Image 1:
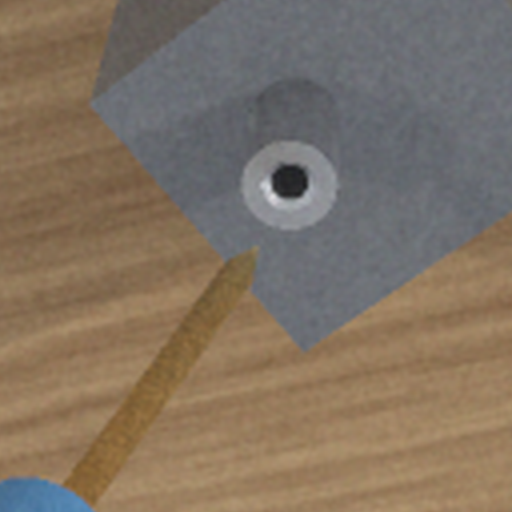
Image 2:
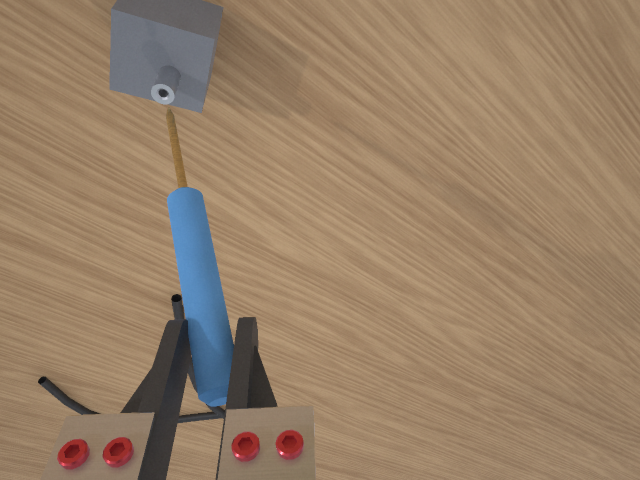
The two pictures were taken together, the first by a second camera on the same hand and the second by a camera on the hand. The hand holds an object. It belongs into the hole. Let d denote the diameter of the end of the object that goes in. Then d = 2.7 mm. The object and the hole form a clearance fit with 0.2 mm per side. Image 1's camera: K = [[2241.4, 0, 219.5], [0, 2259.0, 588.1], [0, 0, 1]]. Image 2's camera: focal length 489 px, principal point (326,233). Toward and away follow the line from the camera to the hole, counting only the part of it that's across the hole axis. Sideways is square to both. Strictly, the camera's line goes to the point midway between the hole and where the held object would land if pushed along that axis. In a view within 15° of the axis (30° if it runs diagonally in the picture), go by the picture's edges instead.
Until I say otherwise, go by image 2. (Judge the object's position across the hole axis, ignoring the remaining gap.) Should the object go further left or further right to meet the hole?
left
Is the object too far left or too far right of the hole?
right
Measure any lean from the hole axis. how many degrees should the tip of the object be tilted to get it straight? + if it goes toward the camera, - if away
-4°
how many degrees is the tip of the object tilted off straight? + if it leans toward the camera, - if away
+4°
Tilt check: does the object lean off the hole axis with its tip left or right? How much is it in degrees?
Left, 19 deg
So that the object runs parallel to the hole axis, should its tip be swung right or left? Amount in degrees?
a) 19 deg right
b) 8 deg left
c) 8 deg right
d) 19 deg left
a
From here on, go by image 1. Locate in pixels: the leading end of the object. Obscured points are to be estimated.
(256,248)
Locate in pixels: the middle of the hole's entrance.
(289,185)
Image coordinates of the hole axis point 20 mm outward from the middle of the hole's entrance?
(280,300)
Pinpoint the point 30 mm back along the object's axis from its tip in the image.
(101,464)
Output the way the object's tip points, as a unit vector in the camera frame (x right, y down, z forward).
[0.37, -0.60, 0.70]
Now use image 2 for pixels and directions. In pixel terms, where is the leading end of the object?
(168,107)
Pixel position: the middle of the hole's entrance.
(162,94)
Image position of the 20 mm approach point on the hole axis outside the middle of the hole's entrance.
(150,127)
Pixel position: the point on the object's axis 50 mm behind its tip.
(190,229)
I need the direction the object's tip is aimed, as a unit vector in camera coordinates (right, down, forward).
[-0.29, -0.82, 0.50]
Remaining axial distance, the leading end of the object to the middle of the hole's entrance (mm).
7.1 mm
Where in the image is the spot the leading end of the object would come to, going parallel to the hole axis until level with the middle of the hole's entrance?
(172,96)
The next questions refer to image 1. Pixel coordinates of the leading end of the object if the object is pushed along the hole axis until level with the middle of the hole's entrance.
(260,209)
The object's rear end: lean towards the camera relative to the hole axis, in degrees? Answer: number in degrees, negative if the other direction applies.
-7
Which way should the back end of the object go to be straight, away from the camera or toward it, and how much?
Toward the camera, 7 degrees.
